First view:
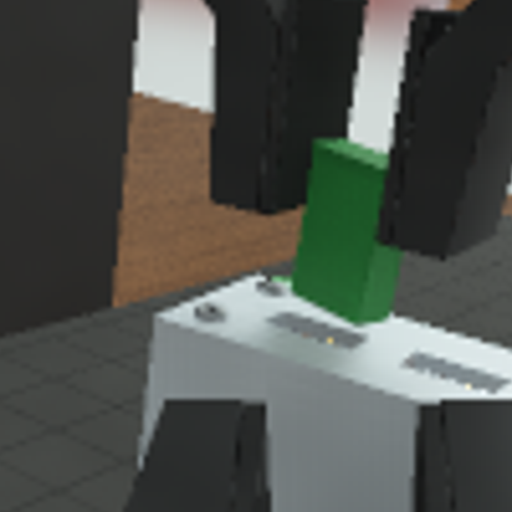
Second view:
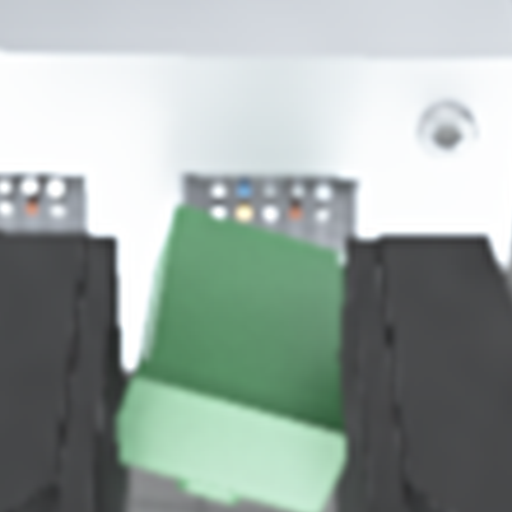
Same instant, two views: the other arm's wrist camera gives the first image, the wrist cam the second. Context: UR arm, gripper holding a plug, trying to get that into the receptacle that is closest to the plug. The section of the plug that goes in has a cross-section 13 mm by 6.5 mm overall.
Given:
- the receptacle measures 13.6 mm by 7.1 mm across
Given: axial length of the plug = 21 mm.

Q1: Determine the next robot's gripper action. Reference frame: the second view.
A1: Turn the plug 17.2° counterclockwise, as seen from its back end. Move the plug 1.8 mm right and 1.8 mm closer to the camera. Then guide it straight in.

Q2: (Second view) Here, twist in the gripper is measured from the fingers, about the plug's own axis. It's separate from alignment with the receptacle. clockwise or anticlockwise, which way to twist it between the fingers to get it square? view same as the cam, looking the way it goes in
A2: anticlockwise
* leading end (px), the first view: (338, 307)
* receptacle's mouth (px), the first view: (317, 329)
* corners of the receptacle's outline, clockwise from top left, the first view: (262, 322), (285, 310), (371, 337), (351, 349)
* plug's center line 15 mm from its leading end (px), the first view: (358, 202)
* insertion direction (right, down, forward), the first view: [-0.15, 0.91, 0.39]
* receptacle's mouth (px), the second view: (270, 214)
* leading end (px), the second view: (245, 258)
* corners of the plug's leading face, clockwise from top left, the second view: (174, 199), (342, 249), (313, 315), (150, 268)
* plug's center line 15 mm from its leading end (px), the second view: (233, 384)
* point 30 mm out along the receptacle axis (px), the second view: (266, 491)
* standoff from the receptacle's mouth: 3.4 mm
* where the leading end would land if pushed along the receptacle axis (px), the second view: (246, 232)
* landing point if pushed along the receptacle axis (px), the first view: (334, 330)
